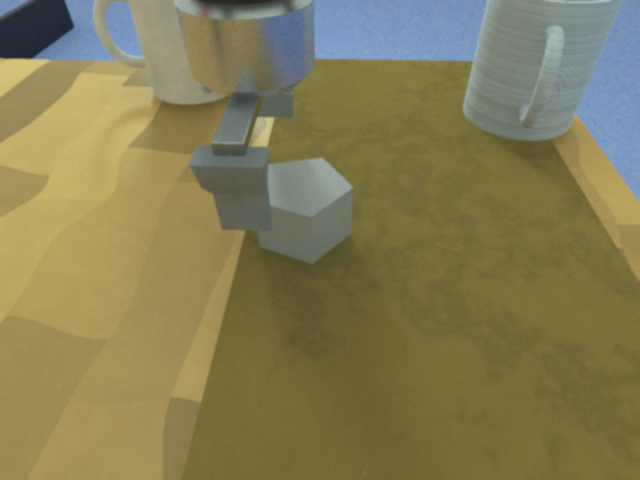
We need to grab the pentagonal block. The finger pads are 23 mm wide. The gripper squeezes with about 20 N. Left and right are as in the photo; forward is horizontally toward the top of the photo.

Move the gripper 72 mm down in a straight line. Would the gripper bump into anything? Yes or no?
Yes
